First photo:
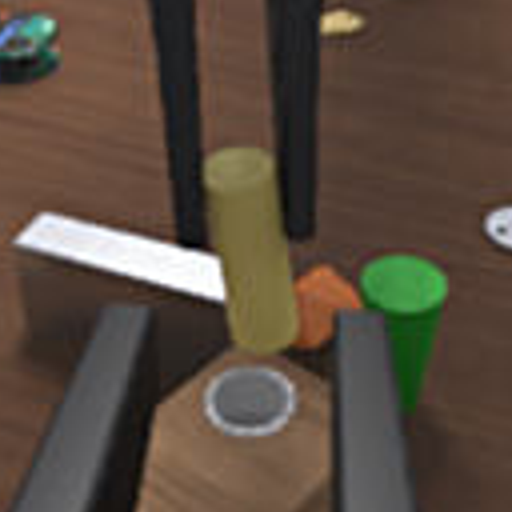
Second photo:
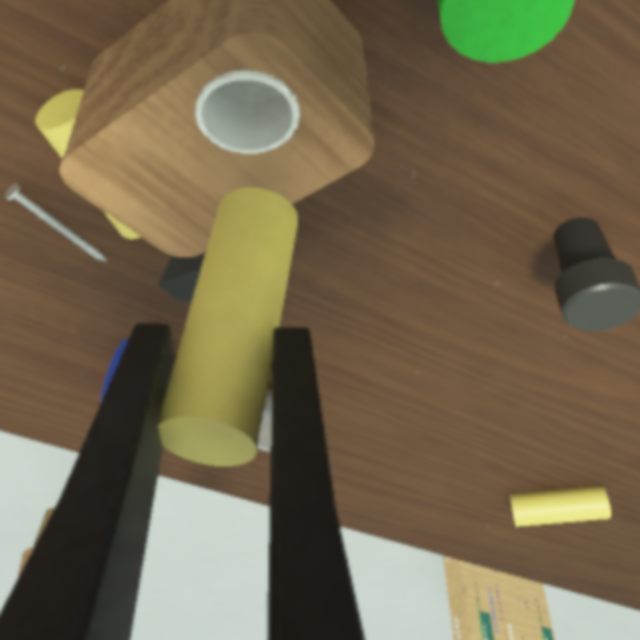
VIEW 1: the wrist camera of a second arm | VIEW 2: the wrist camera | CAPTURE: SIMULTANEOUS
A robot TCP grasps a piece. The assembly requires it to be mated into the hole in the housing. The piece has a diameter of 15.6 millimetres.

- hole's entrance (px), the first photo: [250, 398]
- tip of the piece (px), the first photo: [265, 330]
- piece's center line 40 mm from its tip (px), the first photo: [240, 194]
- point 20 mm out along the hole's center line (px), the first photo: [249, 338]
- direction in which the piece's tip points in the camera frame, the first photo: [0.10, 0.84, 0.54]
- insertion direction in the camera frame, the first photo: [-0.03, 0.85, 0.52]
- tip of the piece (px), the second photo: [258, 215]
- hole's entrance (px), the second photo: [247, 116]
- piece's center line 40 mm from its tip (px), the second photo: [215, 401]
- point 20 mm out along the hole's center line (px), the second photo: [242, 182]
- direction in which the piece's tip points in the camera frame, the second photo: [0.15, -0.71, 0.69]
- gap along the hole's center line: 25.5 mm
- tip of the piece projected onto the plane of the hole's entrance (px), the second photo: [261, 129]
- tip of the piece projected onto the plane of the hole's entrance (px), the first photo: [265, 407]
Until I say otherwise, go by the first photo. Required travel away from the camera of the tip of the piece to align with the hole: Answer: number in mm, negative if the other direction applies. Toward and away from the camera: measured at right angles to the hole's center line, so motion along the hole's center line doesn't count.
+3.0
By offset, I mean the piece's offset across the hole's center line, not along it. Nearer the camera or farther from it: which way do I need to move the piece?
Farther from it.
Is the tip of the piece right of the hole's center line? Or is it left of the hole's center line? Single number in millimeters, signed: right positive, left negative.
+3.7
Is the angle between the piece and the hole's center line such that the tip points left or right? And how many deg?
right, 8°
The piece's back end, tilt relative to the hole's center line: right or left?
left
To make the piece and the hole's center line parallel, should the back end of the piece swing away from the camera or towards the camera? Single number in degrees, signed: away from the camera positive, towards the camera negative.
+1
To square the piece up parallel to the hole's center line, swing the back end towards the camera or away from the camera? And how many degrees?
away, 1°
